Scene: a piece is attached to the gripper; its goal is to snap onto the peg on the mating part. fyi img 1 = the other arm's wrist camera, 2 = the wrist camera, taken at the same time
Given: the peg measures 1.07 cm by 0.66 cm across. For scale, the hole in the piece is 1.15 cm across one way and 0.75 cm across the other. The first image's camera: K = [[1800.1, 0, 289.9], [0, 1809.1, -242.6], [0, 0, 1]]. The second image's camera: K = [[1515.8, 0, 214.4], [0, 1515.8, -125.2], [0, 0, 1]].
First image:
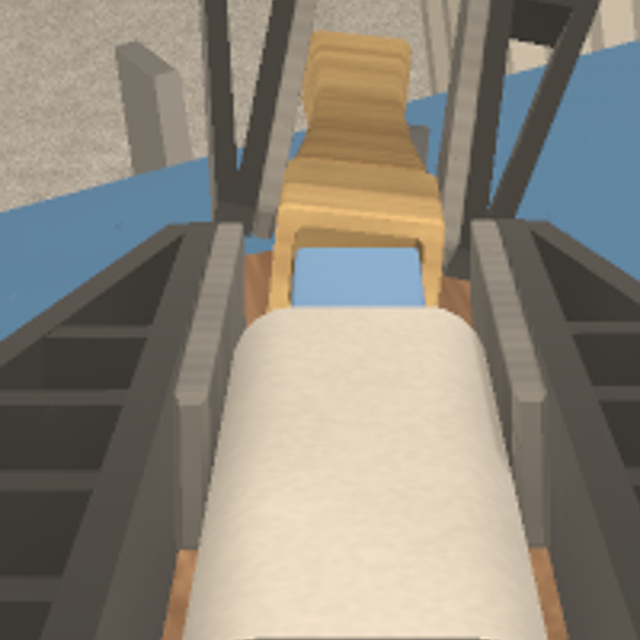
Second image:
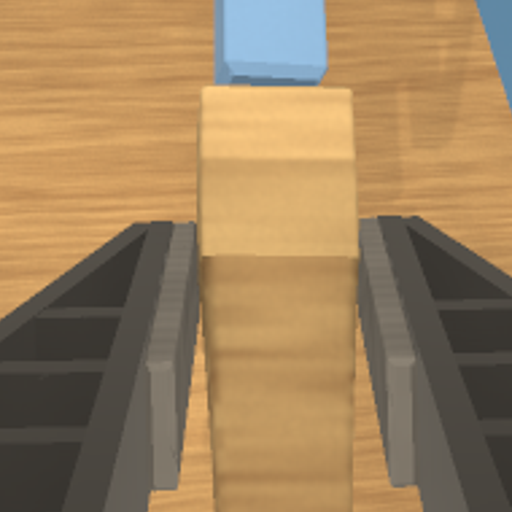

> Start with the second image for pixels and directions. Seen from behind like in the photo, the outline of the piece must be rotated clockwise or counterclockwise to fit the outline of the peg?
clockwise
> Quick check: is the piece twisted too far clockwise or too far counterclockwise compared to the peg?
counterclockwise
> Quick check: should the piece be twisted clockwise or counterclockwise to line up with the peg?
clockwise
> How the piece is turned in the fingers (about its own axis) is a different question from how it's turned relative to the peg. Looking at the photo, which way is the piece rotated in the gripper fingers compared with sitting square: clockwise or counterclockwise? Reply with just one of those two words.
clockwise
